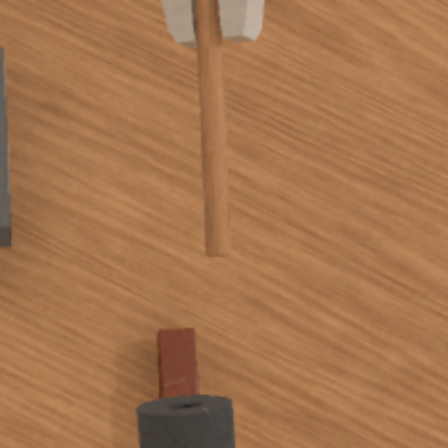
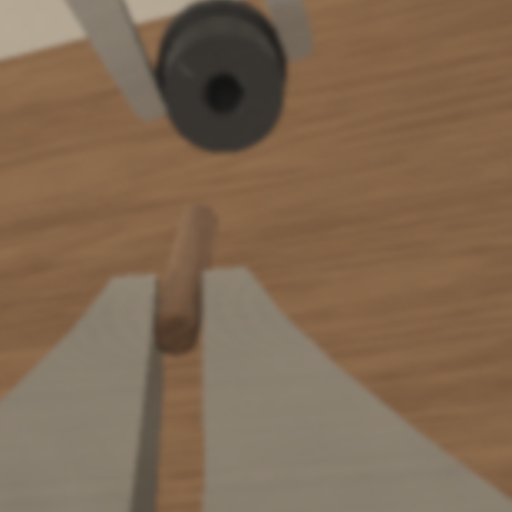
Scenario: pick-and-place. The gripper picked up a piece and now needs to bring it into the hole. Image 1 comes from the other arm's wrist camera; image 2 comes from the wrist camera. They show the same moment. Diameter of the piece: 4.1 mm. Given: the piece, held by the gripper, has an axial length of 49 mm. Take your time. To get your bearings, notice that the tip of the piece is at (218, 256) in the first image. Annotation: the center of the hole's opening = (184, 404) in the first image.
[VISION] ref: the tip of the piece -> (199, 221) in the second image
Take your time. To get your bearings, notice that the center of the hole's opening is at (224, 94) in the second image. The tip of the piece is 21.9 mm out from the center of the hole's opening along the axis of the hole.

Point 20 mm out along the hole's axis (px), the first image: (173, 276)
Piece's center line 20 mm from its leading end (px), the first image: (213, 127)
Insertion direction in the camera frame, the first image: [0.07, 0.98, 0.19]
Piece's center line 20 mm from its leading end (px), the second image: (191, 259)
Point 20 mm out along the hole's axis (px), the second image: (226, 120)
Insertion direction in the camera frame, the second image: [-0.01, -0.10, 0.99]
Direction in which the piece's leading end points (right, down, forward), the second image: [0.04, -0.09, 1.00]
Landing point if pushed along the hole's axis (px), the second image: (199, 183)
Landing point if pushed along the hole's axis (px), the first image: (228, 390)
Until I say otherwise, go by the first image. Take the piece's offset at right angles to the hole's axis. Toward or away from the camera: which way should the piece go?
Toward the camera
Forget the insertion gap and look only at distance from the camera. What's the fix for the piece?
Move it toward the camera.
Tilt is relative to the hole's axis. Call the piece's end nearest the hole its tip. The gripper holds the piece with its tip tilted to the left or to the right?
The tip is tilted to the left.
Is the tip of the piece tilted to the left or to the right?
The tip is tilted to the left.
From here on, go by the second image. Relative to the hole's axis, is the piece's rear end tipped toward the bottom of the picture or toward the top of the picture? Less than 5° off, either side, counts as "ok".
ok
